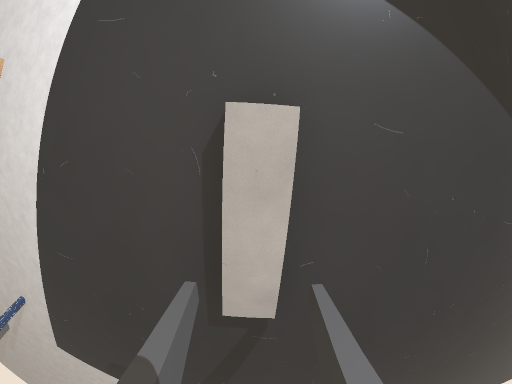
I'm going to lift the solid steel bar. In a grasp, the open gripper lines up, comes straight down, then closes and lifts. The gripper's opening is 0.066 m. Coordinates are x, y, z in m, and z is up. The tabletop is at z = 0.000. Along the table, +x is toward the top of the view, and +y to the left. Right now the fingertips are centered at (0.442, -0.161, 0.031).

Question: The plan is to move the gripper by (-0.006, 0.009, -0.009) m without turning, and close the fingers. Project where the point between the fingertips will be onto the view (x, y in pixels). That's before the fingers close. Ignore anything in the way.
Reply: (239, 291)

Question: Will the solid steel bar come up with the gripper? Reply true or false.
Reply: false
